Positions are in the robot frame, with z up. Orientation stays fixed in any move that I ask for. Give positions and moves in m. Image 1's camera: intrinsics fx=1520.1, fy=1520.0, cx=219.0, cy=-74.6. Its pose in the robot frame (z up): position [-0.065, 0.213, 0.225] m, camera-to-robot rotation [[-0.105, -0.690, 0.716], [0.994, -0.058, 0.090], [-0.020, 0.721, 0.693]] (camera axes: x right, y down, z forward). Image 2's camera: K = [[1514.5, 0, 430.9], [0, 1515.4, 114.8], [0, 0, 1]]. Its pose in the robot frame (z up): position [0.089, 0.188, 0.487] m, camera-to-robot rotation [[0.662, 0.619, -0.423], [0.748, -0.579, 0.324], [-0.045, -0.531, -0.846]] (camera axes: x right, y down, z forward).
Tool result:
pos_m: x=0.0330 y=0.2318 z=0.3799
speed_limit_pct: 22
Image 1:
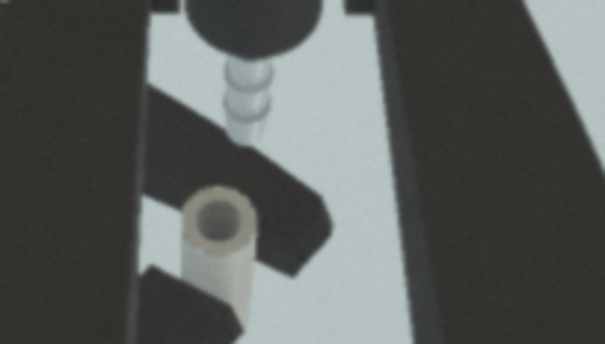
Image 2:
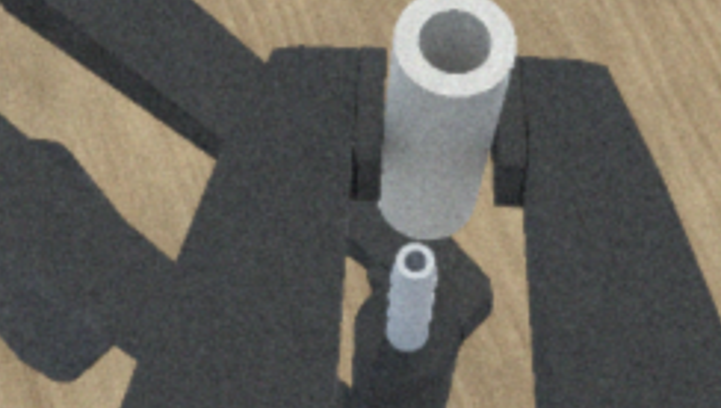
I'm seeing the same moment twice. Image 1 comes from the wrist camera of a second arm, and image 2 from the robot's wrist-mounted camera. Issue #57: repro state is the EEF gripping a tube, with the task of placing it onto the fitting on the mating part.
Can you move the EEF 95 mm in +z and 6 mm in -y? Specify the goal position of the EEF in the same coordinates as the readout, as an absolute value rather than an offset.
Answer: x=0.0330 y=0.2258 z=0.4749
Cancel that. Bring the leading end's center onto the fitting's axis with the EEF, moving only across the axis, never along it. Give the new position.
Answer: x=0.0307 y=0.2339 z=0.3802
